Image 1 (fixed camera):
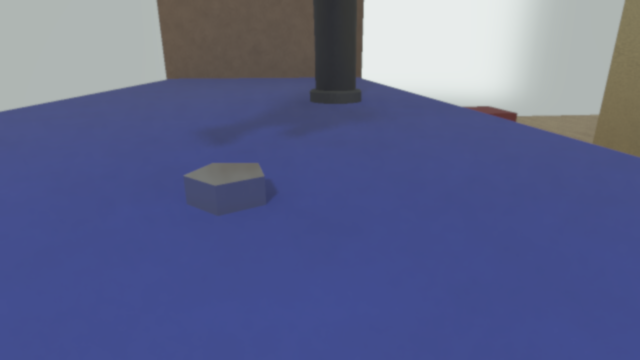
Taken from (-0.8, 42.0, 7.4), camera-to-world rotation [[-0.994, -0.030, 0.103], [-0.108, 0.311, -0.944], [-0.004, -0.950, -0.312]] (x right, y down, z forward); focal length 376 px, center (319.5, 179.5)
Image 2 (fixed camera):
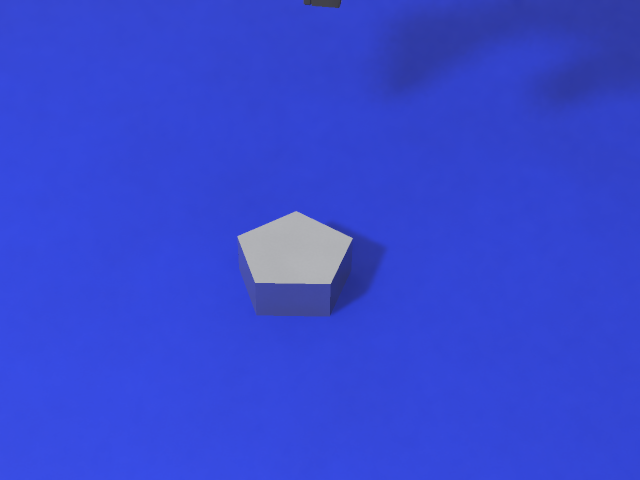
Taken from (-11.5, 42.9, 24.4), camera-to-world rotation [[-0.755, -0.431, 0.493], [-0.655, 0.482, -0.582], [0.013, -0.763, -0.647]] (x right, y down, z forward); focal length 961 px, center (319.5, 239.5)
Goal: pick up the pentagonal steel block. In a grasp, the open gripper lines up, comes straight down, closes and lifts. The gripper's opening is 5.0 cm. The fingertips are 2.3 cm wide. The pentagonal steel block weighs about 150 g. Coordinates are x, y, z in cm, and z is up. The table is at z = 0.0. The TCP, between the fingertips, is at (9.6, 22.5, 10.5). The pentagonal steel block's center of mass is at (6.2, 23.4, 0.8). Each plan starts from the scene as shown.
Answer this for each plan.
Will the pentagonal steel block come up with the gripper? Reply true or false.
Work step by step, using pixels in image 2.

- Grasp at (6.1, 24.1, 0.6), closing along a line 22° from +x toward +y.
Open fingertips: (219, 264) and (348, 295)
Their height above the table: 0.6 cm
Way in: clear.
The fingers overlap it by 1.0 cm from their tips.
Width at the pads: 3.9 cm
Once gripped, the pads press on it head-on.
Weight: about 150 g
Center of mass: (294, 265), 0.6 cm horizontally from the middle of where it's gripped
The pads can hold that.
Answer: true

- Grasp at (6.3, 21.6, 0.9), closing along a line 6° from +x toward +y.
Open fingertips: (270, 213) and (379, 263)
Their height above the table: 0.9 cm
Way in: clear.
The fingers overlap it by 0.7 cm from their tips.
Width at the pads: 3.3 cm
Once gripped, the pads press on it about 20° from head-on.
Weight: about 150 g
Center of mass: (294, 265), 1.3 cm horizontally from the middle of where it's gripped
The pads can hold that.
Answer: true

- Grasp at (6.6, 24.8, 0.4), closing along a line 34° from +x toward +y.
Open fingertips: (192, 280) and (328, 293)
Their height above the table: 0.4 cm
Way in: a finger hits the pentagonal steel block at (337, 248).
Answer: false
